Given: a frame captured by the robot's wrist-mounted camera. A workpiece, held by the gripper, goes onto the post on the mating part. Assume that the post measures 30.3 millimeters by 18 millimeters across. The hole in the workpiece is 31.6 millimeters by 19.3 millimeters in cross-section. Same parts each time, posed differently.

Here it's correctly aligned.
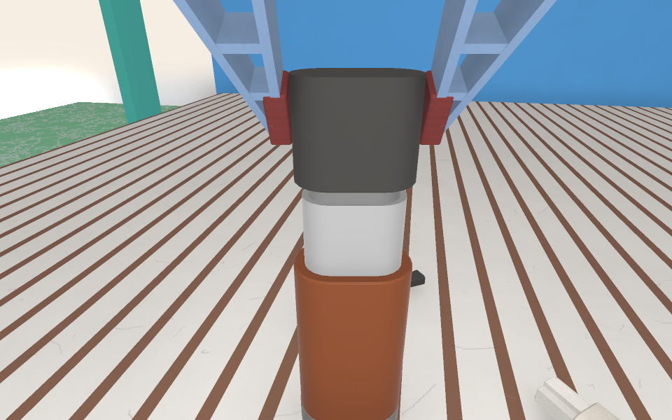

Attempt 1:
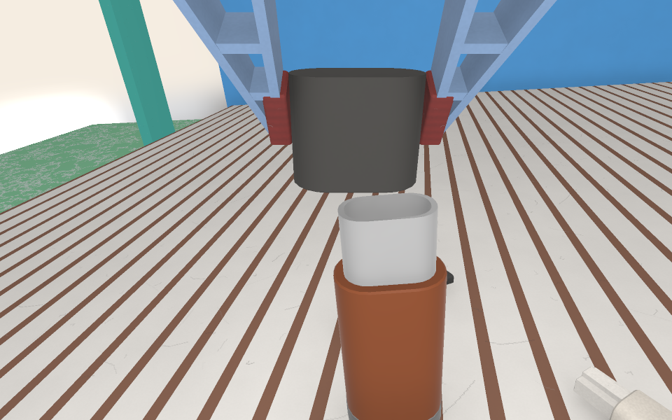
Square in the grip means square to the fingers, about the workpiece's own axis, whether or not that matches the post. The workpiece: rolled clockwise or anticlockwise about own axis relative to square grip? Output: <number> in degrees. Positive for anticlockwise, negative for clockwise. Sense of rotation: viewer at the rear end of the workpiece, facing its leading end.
0

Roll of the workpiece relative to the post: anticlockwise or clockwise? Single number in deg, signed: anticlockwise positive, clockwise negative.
0

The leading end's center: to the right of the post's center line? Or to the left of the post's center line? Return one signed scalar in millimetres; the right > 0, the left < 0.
-9

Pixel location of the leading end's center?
(354, 178)

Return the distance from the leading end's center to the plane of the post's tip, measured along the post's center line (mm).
12 mm

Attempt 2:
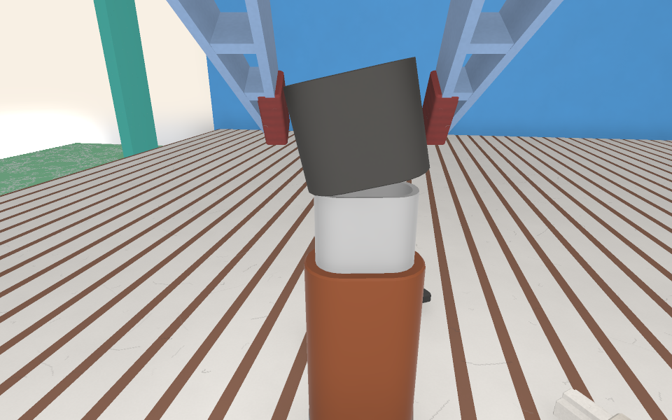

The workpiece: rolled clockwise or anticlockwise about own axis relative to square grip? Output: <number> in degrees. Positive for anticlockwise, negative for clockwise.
0

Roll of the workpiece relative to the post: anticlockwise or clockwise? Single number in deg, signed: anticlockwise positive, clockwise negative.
-1

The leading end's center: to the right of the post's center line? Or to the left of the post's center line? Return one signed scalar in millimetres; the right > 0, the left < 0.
0

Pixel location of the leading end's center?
(367, 177)

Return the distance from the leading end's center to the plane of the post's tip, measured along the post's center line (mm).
4 mm

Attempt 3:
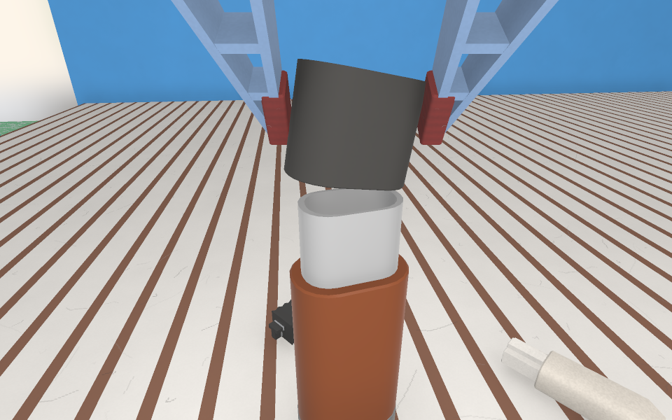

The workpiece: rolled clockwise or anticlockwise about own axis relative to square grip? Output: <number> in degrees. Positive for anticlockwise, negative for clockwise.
23

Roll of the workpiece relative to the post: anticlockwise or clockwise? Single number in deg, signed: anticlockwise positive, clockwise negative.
4

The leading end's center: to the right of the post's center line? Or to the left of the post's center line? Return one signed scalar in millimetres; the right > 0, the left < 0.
-2

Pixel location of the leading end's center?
(344, 177)

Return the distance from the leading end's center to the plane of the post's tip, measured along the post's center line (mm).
6 mm

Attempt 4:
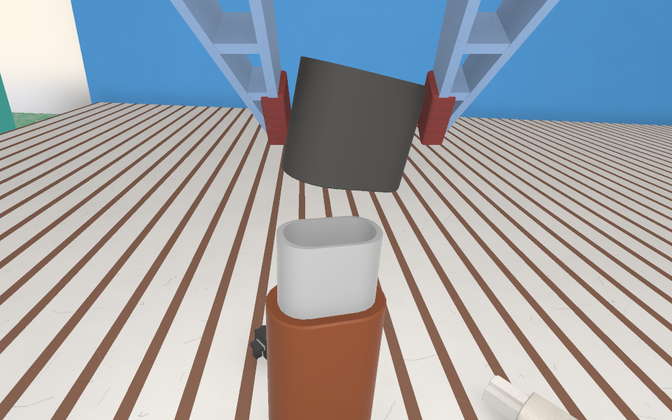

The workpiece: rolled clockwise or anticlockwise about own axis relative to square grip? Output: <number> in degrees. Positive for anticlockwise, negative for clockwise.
27

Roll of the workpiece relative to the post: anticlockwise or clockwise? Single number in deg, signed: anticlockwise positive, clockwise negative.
10

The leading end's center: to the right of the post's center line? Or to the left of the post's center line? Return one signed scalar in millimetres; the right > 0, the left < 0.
2

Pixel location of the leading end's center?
(341, 177)

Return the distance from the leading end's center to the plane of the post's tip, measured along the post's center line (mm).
14 mm

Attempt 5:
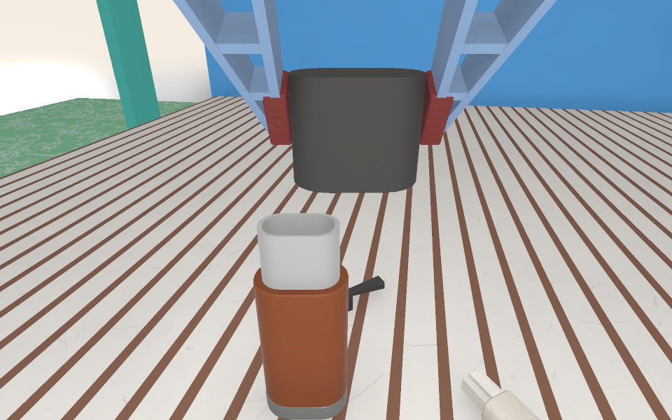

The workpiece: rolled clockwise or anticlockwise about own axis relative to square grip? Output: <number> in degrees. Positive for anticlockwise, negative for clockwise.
1

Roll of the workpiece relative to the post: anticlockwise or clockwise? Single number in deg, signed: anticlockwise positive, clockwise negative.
1

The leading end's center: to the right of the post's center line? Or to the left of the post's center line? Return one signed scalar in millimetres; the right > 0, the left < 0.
18

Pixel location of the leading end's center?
(354, 178)

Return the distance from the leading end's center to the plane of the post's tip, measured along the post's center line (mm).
27 mm
